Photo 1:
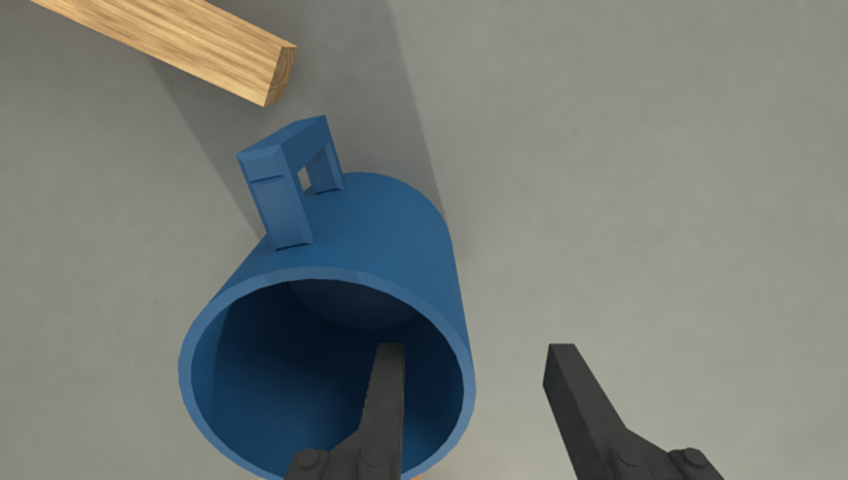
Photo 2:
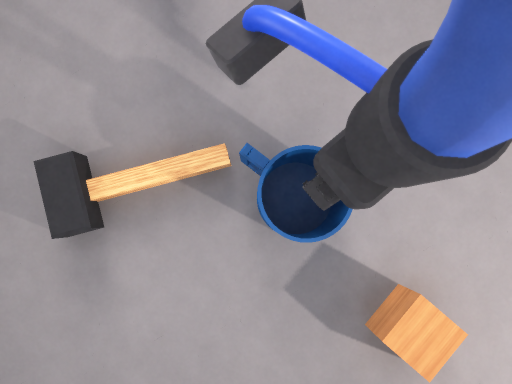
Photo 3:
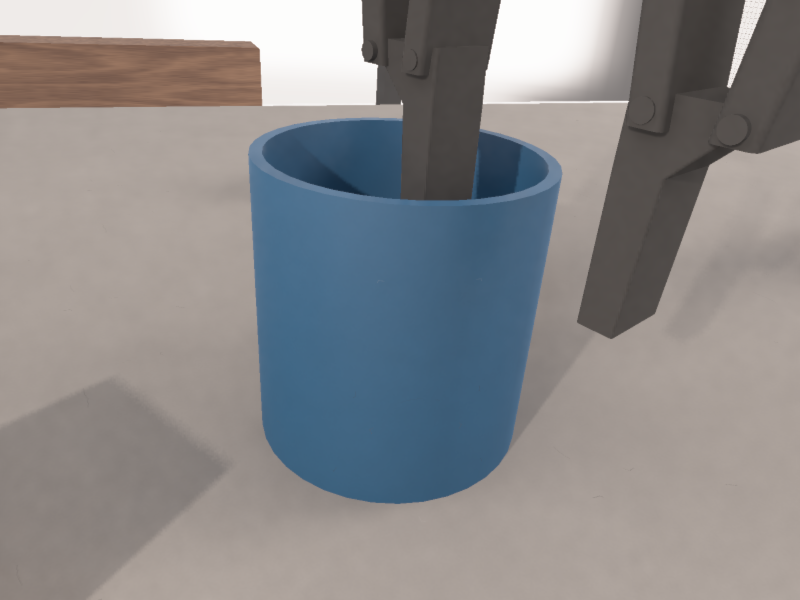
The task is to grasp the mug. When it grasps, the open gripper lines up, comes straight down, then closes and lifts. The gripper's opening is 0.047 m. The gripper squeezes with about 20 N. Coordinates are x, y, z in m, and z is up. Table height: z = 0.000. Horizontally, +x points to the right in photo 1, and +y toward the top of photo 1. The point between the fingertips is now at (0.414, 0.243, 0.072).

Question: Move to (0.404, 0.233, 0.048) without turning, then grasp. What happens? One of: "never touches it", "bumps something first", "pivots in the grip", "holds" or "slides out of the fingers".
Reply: holds

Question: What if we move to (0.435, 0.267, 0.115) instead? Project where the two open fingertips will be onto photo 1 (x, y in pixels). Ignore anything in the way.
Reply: (495, 413) and (712, 413)

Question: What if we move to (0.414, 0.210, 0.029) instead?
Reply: (410, 357) and (513, 357)

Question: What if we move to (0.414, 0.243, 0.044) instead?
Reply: (406, 315) and (525, 315)

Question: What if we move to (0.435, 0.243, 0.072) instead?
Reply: (470, 362) and (611, 362)

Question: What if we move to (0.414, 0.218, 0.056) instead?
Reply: (406, 387) and (526, 387)

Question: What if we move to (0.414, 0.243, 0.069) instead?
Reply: (404, 358) and (542, 359)
